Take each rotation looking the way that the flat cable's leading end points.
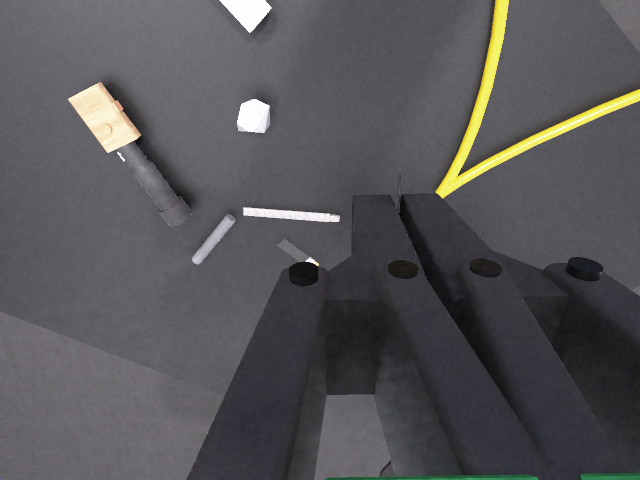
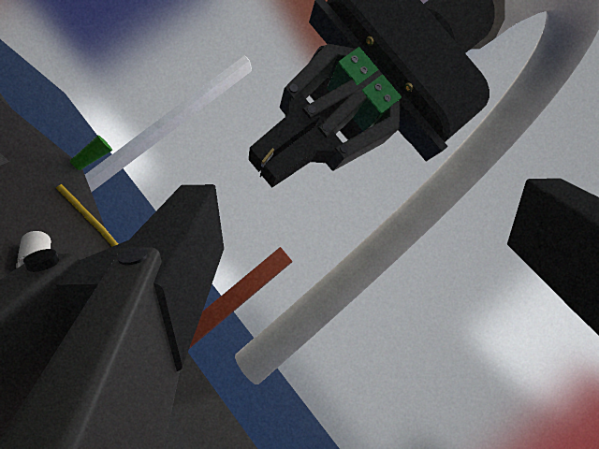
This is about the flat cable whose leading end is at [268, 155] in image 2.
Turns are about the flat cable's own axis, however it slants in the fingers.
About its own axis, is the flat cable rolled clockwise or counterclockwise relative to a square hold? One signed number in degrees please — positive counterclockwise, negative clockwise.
-13
